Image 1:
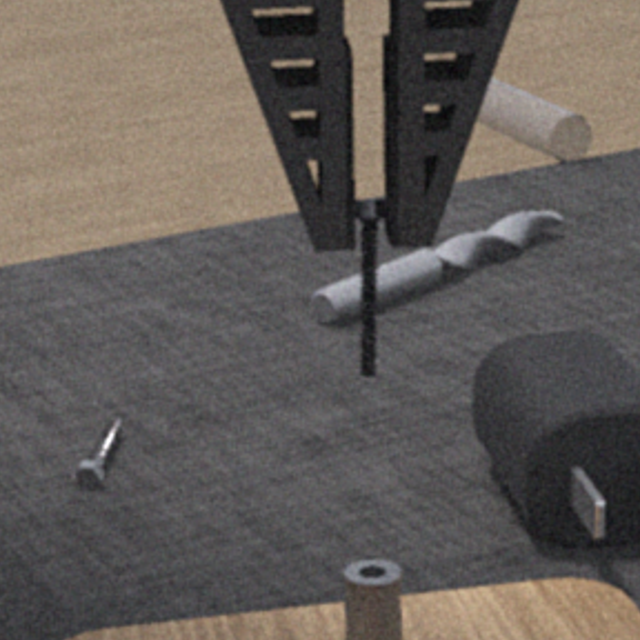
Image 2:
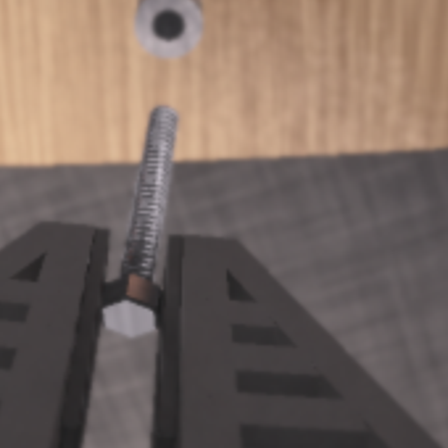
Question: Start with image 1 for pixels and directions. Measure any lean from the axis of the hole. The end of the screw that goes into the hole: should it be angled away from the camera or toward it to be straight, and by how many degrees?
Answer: Away from the camera, 22°
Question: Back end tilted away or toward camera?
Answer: away
